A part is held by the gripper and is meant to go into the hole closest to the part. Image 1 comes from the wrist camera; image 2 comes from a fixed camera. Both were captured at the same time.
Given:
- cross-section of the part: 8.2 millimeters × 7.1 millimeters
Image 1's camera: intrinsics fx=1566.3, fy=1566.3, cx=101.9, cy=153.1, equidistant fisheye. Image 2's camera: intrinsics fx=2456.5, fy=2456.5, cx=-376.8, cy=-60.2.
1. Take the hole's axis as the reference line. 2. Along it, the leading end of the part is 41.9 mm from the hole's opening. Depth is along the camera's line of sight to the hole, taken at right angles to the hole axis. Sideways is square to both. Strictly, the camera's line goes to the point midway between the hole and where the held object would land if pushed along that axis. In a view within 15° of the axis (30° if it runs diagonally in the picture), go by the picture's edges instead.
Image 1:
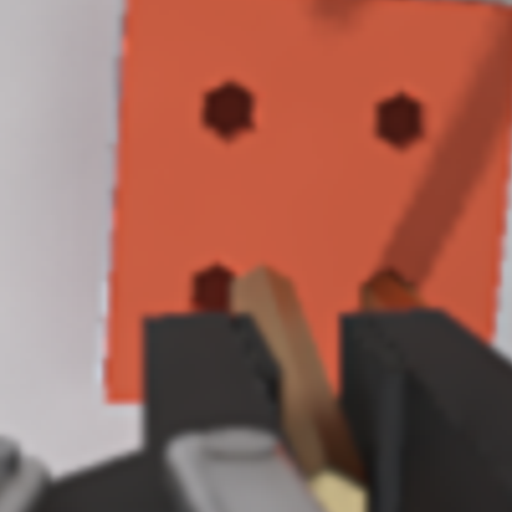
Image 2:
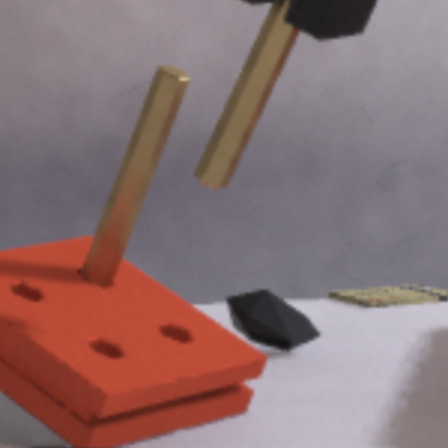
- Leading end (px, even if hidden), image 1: x=261, y=294
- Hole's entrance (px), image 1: x=217, y=292
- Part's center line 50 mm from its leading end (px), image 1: x=303, y=438
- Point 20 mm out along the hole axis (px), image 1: x=231, y=324
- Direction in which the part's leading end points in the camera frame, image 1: [0.02, -0.17, 0.99]
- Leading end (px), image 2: x=209, y=181
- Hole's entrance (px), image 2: x=175, y=332
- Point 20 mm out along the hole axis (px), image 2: x=203, y=260
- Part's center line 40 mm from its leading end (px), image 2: x=279, y=31
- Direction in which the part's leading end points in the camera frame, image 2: [-0.32, 0.89, 0.33]
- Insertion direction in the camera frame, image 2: [-0.26, 0.91, 0.33]
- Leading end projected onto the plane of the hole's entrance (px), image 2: x=150, y=335
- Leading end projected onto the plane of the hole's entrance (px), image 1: x=227, y=232
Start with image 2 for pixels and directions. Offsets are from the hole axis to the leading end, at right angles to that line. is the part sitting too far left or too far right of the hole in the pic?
too far left
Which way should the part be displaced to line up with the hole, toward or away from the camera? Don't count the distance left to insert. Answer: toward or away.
away
